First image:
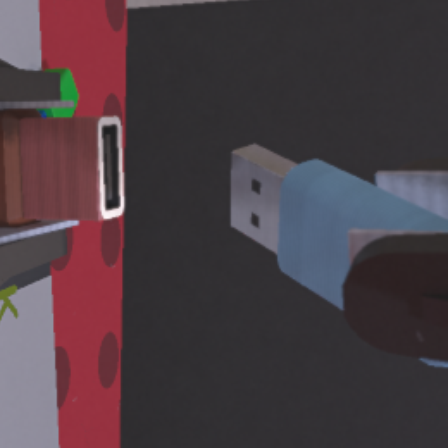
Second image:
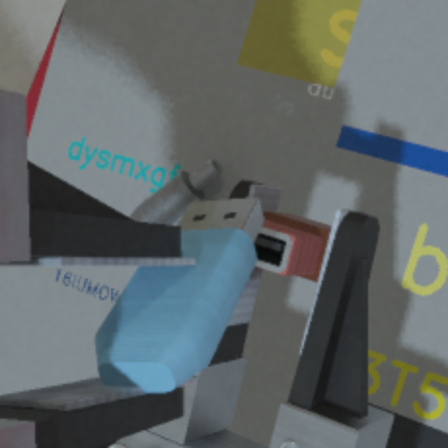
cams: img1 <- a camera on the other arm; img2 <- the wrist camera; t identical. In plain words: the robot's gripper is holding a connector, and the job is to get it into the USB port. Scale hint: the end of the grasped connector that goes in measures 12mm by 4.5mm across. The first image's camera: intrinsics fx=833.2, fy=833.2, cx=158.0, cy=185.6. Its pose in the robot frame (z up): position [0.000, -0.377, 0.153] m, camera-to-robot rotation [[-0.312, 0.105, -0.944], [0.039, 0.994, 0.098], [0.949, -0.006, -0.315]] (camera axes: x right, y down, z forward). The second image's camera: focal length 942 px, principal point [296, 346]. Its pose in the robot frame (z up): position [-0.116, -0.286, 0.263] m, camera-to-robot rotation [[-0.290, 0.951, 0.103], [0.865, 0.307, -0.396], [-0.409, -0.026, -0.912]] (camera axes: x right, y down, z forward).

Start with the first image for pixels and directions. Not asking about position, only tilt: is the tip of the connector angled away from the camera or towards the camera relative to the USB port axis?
away

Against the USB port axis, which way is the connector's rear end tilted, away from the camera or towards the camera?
towards

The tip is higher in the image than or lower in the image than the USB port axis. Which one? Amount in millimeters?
2 mm lower

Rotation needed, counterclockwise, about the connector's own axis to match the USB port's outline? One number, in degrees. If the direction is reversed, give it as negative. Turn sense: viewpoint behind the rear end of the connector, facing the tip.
-17

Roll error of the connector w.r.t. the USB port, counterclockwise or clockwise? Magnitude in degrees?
17° counterclockwise

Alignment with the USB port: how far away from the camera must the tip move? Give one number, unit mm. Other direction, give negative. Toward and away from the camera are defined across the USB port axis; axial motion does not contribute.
-7

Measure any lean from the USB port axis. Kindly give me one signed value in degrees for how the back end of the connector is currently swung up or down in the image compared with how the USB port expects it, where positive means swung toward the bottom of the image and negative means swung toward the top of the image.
+20°

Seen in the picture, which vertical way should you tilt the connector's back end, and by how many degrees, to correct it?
Up, 20°
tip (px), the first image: [242, 184]
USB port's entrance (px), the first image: [111, 167]
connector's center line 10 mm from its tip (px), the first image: [289, 210]
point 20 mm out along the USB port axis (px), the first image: [241, 167]
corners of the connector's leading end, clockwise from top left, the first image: [230, 150], [255, 142], [253, 217], [229, 225]
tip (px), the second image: [227, 211]
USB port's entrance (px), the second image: [254, 244]
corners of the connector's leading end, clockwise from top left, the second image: [190, 201], [259, 196], [265, 220], [197, 225]
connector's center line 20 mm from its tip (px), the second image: [190, 278]
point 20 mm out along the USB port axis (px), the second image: [197, 242]
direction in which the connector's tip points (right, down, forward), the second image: [0.22, -0.61, 0.76]
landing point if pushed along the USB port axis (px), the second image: [277, 215]
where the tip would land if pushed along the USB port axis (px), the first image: [131, 183]

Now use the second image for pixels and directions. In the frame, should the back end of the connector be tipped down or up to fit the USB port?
up

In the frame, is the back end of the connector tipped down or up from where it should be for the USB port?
down

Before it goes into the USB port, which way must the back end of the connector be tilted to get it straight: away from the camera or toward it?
The back end must be tilted 13° away from the camera.

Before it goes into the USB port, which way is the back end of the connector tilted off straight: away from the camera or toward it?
The back end is tilted 13° toward the camera.
